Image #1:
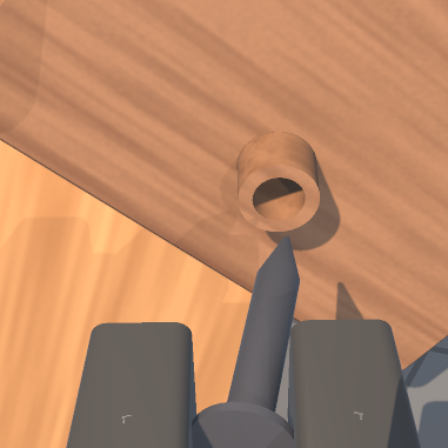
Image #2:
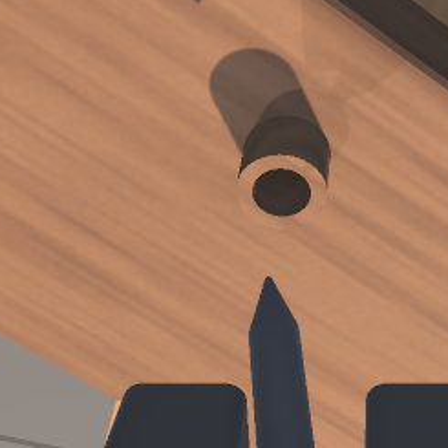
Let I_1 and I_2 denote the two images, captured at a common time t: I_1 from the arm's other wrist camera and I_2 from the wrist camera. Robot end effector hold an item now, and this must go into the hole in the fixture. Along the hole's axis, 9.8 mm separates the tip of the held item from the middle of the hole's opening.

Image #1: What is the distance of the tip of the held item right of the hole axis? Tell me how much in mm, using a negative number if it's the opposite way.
0.6
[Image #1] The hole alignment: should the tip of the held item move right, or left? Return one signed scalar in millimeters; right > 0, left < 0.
-0.6
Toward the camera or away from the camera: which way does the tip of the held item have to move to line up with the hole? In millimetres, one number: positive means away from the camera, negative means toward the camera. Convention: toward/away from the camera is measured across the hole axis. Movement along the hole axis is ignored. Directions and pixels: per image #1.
2.1
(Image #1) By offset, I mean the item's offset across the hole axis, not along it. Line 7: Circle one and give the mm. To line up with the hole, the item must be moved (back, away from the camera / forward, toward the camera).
Back, away from the camera, 2.1 mm
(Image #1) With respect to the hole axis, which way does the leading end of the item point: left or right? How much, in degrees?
right, 9.8°
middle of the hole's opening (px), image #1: [278, 199]
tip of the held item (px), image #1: [286, 238]
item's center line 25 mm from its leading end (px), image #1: [250, 410]
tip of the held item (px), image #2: [268, 279]
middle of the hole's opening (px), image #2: [281, 192]
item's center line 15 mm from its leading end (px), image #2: [281, 410]
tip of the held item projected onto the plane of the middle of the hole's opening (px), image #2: [278, 209]
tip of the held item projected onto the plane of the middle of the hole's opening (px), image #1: [283, 183]
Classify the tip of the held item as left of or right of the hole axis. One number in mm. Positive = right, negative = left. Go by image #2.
-0.1
